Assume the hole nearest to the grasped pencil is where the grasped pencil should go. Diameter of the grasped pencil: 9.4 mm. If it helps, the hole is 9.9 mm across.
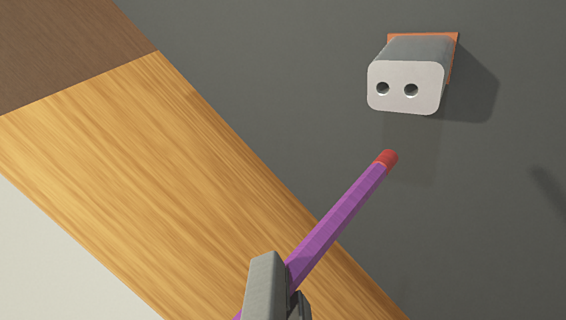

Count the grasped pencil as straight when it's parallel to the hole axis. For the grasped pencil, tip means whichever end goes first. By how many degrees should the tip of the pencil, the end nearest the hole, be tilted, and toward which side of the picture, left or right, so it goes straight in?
10° to the left
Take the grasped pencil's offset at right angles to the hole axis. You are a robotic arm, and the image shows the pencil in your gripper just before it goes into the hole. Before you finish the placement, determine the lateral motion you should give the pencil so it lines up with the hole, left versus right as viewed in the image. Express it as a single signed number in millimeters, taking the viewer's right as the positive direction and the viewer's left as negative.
-5.5 mm
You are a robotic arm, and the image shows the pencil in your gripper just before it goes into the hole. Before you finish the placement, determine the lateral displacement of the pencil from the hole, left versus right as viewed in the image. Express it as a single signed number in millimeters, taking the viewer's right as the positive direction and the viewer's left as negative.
+5.5 mm
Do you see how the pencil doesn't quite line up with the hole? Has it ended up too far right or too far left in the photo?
It's ended up too far right.
